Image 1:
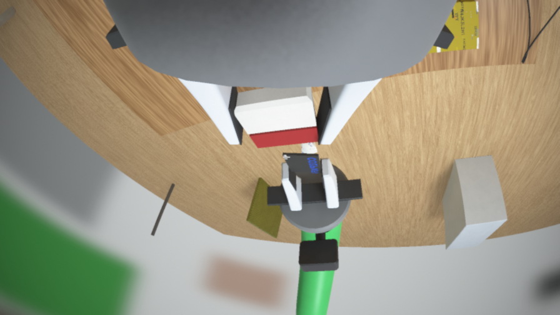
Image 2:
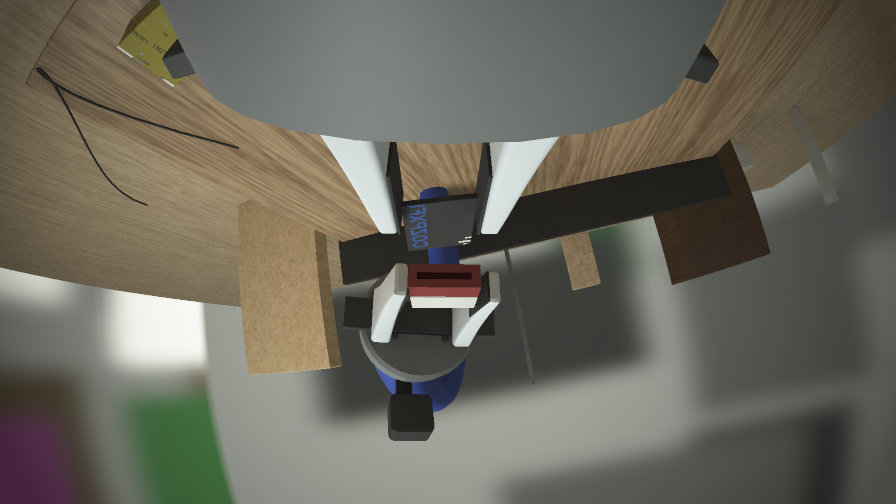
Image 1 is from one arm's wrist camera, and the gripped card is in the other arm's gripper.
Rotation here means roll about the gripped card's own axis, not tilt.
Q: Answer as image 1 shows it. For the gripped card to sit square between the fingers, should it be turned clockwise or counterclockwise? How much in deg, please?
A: Counterclockwise, 8°

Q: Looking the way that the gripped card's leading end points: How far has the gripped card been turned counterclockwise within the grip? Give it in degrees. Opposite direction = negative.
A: 8

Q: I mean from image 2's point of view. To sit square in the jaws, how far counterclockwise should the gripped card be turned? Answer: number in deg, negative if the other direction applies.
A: -8

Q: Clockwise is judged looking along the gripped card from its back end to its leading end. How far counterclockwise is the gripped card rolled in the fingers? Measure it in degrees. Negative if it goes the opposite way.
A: 8
